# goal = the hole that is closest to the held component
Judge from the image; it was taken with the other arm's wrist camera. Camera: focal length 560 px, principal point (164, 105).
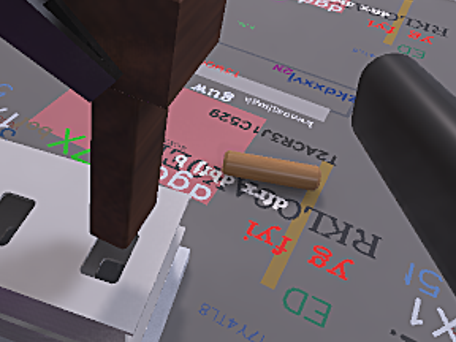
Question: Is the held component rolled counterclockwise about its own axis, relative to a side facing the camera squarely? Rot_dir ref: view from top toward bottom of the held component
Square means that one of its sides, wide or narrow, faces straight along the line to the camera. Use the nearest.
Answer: No
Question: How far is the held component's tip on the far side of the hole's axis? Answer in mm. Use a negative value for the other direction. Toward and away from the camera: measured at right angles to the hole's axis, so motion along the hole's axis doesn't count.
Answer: -1.7
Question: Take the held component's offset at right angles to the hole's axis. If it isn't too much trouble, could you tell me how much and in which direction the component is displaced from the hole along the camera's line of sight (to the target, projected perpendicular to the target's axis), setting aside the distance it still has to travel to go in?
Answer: 1.7 mm toward the camera
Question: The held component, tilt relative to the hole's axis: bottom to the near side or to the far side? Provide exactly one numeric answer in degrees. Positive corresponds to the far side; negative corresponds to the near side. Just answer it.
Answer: +2.7
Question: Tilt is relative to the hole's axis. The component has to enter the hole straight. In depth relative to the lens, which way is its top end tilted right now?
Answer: Toward the lens
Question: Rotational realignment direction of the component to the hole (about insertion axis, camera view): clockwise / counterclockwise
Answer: counterclockwise
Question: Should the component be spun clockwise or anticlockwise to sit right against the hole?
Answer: anticlockwise
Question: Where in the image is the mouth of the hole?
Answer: (110, 252)
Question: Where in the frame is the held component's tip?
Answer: (123, 217)
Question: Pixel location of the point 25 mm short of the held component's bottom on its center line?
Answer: (127, 169)
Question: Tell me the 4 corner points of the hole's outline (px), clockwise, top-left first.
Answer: (105, 222), (140, 233), (116, 285), (77, 272)
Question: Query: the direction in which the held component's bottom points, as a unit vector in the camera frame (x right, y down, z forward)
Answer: [-0.09, 0.76, 0.64]
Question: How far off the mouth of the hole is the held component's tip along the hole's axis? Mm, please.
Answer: 21.8 mm
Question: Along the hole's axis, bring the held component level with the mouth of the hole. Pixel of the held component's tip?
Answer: (122, 256)
